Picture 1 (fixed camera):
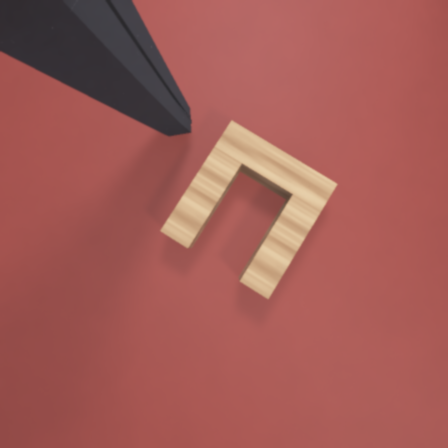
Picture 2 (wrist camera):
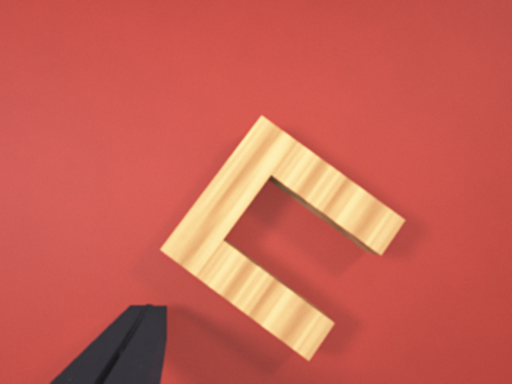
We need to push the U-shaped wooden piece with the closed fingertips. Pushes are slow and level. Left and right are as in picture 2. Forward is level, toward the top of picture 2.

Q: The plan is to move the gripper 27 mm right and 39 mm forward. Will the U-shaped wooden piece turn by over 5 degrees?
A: Yes
